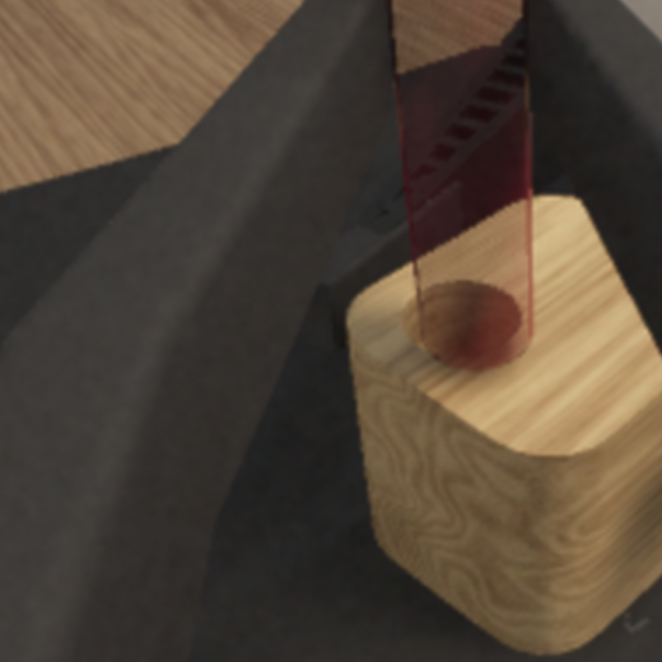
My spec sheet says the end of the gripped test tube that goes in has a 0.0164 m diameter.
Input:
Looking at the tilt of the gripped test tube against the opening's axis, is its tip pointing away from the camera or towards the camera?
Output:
away

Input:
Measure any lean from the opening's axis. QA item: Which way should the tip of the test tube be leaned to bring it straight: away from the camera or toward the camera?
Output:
The tip should be leaned 5° toward the camera.

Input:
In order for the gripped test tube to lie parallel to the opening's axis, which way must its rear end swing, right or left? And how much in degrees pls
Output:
right, 1°

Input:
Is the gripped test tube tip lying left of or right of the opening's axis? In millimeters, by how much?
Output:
right, 2 mm

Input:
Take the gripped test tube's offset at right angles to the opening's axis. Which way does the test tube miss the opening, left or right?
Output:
right

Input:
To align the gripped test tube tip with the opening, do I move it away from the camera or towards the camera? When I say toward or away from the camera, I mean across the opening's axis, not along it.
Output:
away

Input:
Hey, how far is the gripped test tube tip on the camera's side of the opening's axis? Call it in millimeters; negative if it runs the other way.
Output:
+7
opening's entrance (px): (461, 317)
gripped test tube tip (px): (477, 334)
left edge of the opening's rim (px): (401, 318)
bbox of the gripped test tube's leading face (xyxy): [427, 299, 528, 370]
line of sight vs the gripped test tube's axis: 43°
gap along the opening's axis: 3 mm
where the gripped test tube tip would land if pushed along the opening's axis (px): (478, 347)
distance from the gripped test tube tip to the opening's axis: 7 mm
